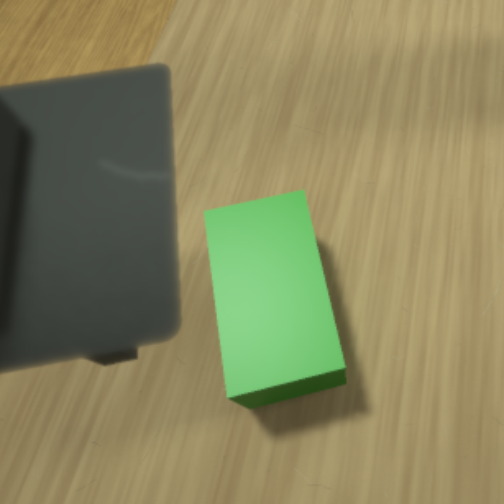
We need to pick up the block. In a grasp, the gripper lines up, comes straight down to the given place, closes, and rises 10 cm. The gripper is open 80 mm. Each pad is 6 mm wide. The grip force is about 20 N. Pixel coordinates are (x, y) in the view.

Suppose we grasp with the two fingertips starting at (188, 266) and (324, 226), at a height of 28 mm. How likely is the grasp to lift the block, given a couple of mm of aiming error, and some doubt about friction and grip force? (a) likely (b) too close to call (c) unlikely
a
